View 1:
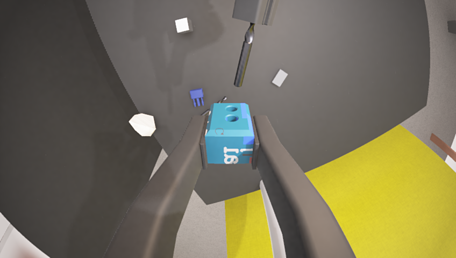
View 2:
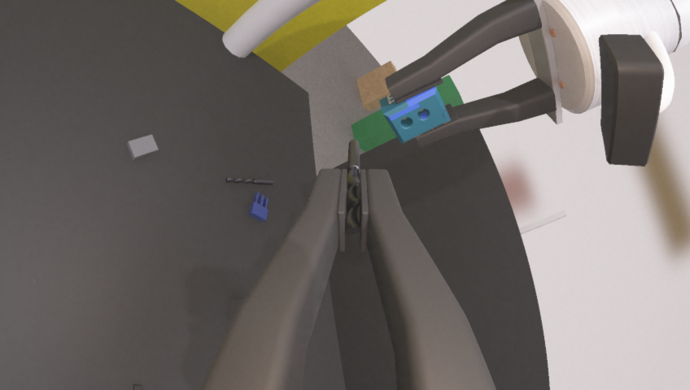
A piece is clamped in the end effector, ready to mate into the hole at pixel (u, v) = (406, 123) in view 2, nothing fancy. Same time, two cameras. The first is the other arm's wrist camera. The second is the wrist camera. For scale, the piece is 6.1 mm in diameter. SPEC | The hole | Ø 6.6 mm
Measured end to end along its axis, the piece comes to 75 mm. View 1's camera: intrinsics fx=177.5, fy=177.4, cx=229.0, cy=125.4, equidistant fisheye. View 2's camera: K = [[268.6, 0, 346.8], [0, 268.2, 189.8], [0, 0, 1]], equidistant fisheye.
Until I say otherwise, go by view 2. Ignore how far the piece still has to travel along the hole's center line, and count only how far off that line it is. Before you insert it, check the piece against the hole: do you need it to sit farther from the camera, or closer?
Closer

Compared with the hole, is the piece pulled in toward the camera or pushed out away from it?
Pushed out

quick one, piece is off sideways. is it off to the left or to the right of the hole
to the left

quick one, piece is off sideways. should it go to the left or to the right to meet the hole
to the right

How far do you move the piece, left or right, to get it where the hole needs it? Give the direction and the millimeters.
32 mm right

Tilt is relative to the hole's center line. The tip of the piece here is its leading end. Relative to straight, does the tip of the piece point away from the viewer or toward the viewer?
away

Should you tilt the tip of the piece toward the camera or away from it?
toward
